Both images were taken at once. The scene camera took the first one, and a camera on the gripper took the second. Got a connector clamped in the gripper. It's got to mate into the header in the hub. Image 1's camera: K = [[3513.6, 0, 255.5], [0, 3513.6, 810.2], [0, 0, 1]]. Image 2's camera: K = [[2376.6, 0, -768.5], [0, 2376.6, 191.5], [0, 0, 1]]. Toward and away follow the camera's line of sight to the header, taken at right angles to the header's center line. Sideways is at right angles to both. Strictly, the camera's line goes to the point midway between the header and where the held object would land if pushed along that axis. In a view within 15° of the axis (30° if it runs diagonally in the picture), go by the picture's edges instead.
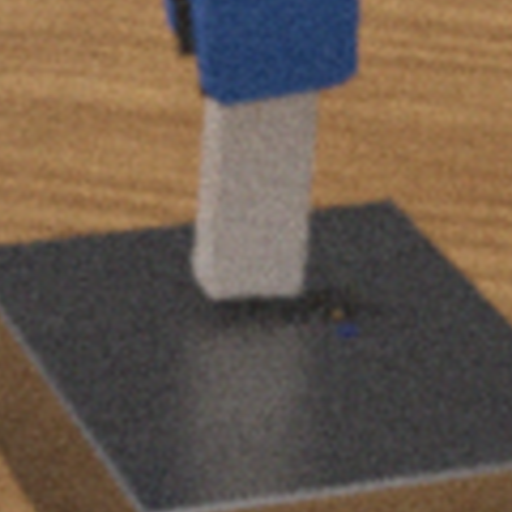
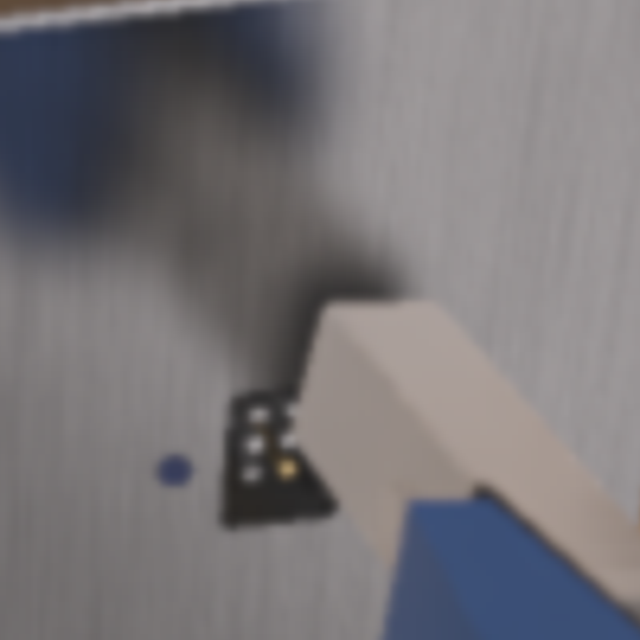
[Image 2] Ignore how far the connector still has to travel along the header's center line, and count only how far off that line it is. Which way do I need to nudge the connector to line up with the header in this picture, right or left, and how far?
Left, 6.2 mm
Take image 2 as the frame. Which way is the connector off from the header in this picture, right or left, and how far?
Right, 6.2 mm
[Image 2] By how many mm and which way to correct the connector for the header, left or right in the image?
6.2 mm left
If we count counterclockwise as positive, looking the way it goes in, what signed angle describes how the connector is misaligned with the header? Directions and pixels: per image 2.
-7°
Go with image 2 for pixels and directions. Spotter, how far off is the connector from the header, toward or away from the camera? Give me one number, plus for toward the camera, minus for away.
+3.3 mm
